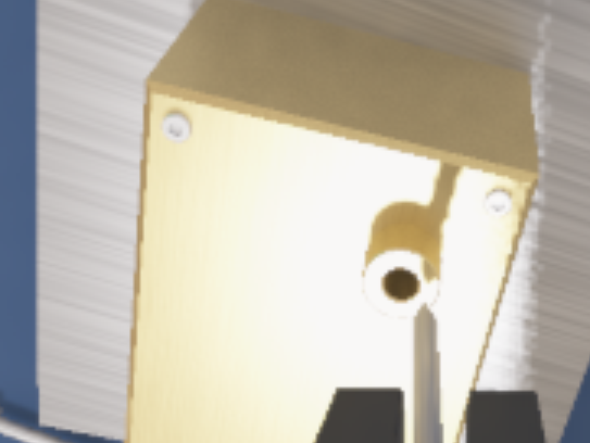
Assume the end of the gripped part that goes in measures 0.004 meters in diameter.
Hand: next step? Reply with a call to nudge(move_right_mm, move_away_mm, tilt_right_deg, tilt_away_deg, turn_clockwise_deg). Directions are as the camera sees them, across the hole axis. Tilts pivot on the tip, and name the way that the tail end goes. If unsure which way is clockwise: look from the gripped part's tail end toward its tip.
nudge(-4.0, -1.1, -3, 0, 0)
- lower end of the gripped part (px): (424, 303)
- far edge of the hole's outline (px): (399, 300)
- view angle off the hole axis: 29 deg
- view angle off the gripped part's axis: 30 deg
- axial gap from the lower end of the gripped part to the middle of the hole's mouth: 3.0 mm
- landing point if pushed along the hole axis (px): (425, 294)
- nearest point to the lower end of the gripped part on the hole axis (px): (399, 294)
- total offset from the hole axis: 4.1 mm
